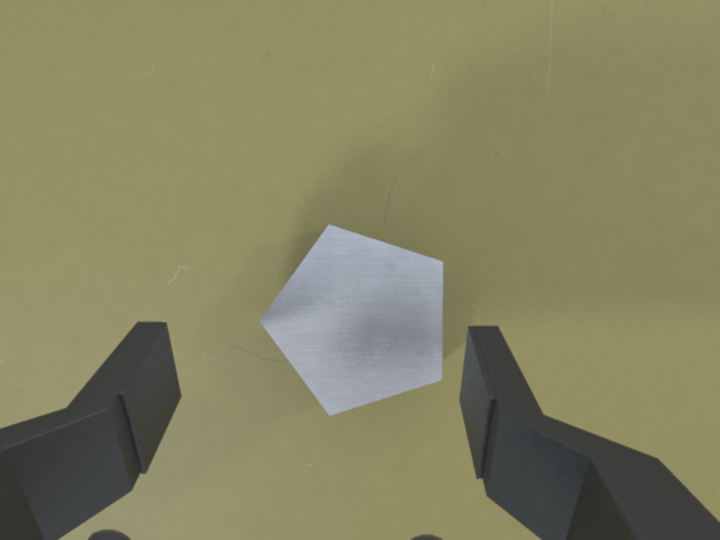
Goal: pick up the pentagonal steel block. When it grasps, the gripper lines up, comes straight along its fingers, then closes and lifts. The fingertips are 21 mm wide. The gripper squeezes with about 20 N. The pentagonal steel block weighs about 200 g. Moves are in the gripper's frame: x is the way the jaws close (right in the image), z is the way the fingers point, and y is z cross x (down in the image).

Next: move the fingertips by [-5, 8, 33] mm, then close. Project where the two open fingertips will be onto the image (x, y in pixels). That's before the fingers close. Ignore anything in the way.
[199, 309] and [424, 312]

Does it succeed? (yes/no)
no

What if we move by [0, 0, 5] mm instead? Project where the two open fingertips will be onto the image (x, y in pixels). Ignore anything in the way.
[182, 347] and [459, 350]

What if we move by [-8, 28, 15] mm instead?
[181, 406] and [415, 409]
